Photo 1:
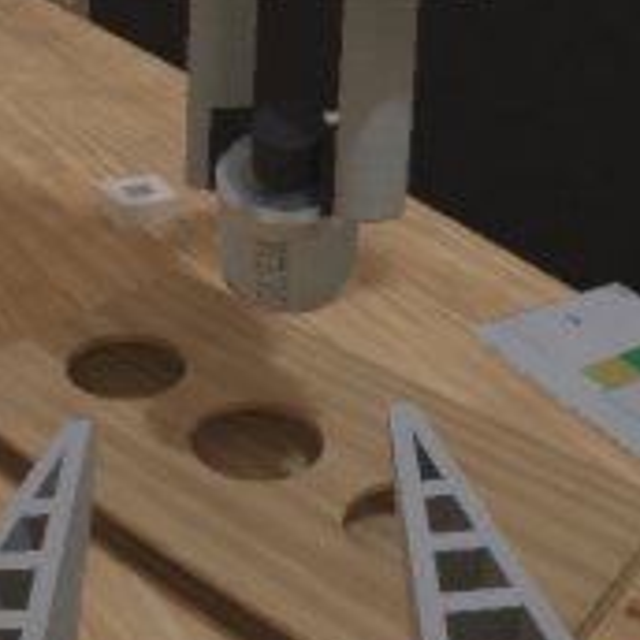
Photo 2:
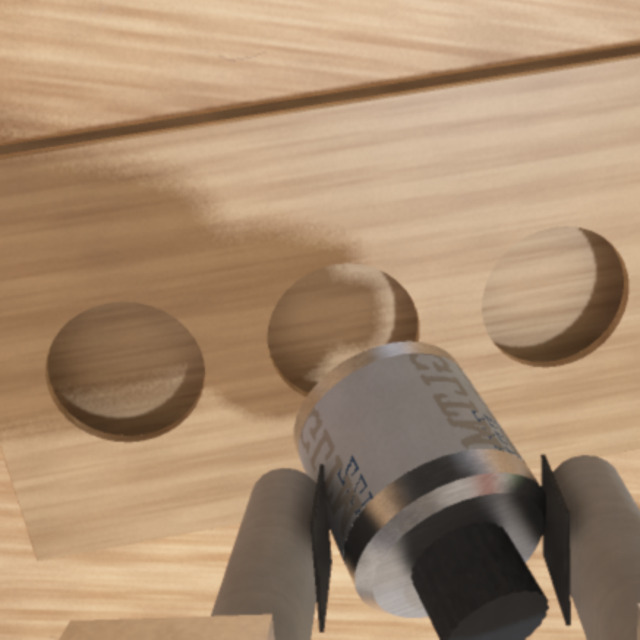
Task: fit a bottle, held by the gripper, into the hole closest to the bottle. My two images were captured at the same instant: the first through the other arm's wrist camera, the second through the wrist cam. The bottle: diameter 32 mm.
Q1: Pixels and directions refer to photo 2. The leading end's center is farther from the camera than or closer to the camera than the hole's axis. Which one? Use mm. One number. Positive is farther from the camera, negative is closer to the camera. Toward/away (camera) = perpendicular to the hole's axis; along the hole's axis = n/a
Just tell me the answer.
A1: -8
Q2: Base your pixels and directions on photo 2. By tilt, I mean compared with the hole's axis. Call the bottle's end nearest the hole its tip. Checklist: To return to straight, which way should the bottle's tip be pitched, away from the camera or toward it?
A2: The tip should be pitched 19.2° away from the camera.
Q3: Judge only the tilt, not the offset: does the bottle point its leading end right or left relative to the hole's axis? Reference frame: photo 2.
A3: Left
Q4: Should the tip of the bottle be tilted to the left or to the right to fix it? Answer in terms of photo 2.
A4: The tip should be tilted to the right.
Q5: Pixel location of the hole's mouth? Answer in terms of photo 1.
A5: (257, 439)
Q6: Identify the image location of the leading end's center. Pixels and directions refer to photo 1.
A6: (288, 269)
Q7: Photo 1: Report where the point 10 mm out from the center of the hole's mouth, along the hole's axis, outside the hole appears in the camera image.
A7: (258, 407)
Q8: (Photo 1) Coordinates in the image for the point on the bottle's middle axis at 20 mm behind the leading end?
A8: (288, 209)
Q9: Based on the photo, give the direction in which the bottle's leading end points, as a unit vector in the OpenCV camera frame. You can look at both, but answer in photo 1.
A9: [0.00, 0.66, 0.75]
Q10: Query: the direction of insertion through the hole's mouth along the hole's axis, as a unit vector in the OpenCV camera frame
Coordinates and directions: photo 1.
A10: [-0.06, 0.88, 0.47]
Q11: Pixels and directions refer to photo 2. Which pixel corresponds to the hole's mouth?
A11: (344, 336)
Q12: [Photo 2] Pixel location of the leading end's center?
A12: (376, 405)
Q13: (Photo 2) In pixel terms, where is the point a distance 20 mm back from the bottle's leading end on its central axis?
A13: (423, 490)
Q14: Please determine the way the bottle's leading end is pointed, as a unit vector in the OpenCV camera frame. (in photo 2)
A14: [-0.33, -0.59, 0.73]
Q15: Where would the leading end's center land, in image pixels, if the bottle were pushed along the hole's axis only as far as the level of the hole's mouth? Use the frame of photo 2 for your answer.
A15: (341, 303)
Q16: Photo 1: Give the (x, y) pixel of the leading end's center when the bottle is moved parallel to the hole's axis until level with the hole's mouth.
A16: (278, 426)
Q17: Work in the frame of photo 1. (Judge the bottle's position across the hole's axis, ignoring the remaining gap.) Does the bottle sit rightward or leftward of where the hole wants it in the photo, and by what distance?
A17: Rightward, 5 mm
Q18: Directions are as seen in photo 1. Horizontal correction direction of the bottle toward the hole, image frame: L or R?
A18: L
